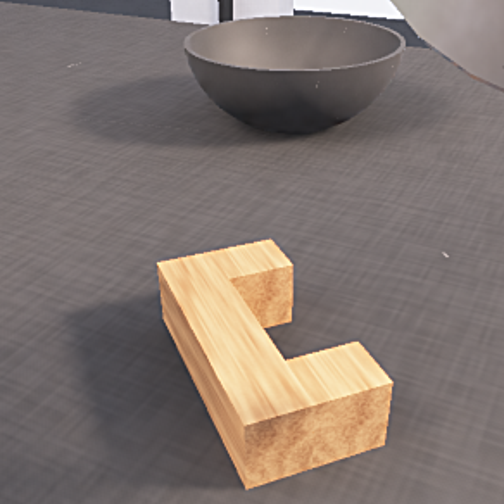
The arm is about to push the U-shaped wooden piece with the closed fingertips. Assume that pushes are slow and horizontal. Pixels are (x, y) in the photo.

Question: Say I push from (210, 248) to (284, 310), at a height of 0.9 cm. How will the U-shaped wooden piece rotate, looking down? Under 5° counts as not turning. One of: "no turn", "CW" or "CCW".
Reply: CW
